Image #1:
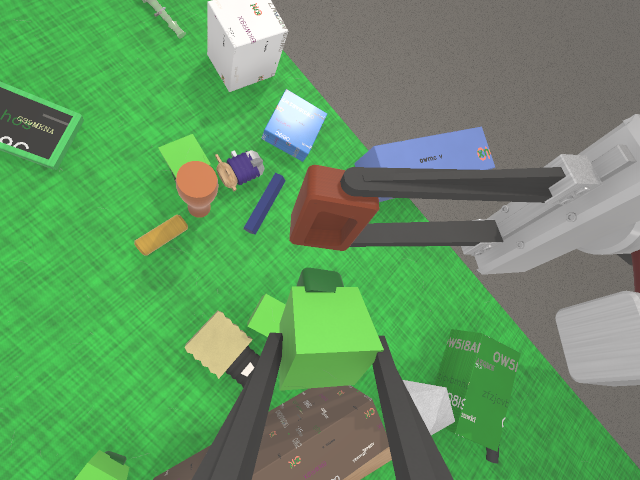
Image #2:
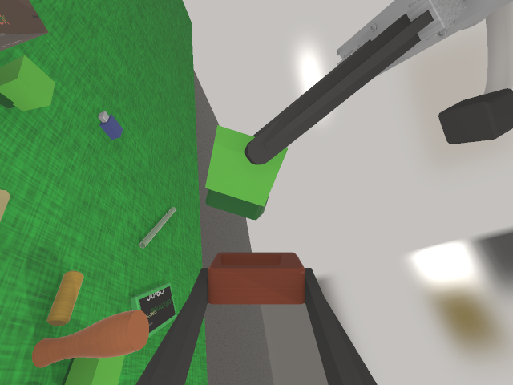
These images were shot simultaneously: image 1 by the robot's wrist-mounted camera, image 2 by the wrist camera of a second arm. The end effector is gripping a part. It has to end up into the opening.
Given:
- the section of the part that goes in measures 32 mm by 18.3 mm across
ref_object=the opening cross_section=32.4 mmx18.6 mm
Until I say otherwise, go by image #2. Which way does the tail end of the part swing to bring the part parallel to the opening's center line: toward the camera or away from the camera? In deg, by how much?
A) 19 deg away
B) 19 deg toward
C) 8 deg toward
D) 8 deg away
D
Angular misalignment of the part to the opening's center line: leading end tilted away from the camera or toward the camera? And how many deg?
8 deg away
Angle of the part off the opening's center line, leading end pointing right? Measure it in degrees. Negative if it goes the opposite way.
-17
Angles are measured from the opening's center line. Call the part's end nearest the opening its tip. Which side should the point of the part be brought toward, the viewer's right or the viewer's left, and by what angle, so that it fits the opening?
The viewer's right, 17°
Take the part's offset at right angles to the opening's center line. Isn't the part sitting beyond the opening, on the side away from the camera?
Yes
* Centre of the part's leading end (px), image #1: (314,288)
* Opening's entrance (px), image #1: (329,231)
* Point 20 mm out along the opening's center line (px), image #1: (329,272)
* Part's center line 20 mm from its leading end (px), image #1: (321,329)
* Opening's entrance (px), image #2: (251,259)
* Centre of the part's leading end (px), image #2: (232,209)
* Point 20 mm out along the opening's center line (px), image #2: (251,220)
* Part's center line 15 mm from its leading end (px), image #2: (241,181)
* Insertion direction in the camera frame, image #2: [0.00, 1.00, 0.03]
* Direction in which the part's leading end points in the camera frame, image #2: [-0.30, 0.94, 0.15]
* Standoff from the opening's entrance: 25 mm
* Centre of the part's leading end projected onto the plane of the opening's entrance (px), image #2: (232,257)
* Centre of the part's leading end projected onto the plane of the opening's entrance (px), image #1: (316,239)
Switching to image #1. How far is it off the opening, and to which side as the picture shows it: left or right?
6 mm to the left
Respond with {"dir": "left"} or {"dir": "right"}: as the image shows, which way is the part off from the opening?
{"dir": "left"}
